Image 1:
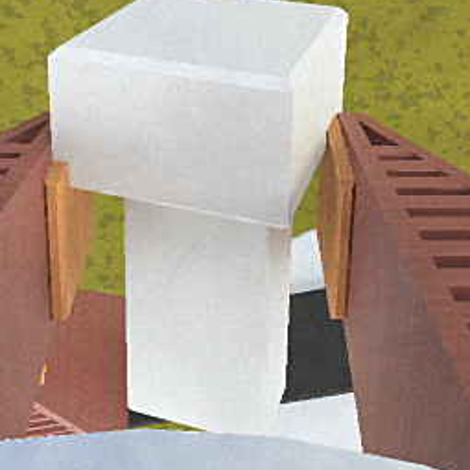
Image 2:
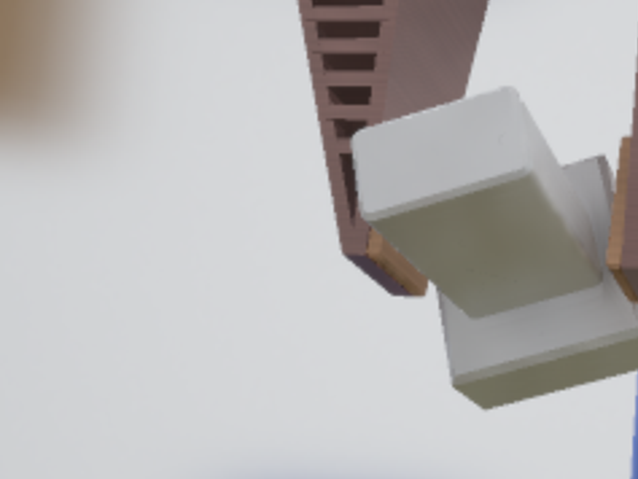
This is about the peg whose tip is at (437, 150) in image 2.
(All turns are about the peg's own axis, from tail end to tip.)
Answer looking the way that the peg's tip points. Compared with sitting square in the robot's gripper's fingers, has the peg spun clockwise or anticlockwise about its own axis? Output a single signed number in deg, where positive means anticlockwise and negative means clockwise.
-19

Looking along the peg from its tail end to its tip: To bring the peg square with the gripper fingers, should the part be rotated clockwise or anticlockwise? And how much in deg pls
Anticlockwise, 19 deg

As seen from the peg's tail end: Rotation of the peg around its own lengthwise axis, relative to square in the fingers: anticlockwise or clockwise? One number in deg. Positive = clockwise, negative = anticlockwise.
+19

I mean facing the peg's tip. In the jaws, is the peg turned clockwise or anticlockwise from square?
Anticlockwise
